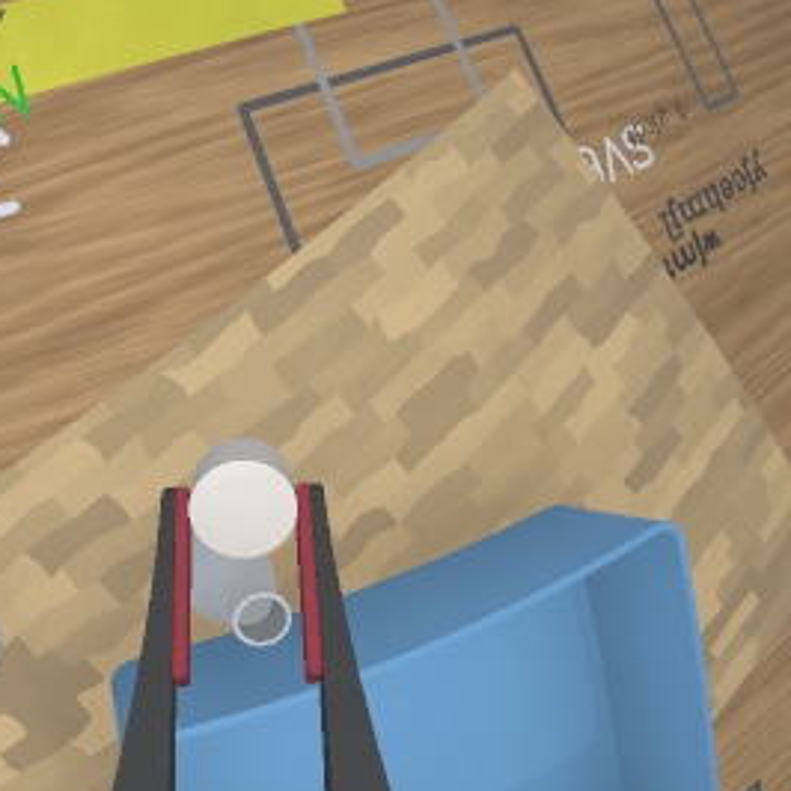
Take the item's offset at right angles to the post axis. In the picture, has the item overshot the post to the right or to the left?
It has overshot to the left.
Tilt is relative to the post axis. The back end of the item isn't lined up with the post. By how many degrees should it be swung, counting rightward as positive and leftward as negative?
+11°
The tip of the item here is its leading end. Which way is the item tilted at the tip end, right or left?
Right
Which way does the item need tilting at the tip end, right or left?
Left
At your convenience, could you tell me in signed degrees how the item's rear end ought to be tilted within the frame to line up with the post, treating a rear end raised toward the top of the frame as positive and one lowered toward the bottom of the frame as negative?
+11°
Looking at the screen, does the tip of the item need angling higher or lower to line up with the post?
Lower
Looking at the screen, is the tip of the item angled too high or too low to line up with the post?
Too high
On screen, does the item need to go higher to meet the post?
No
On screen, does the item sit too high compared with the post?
Yes
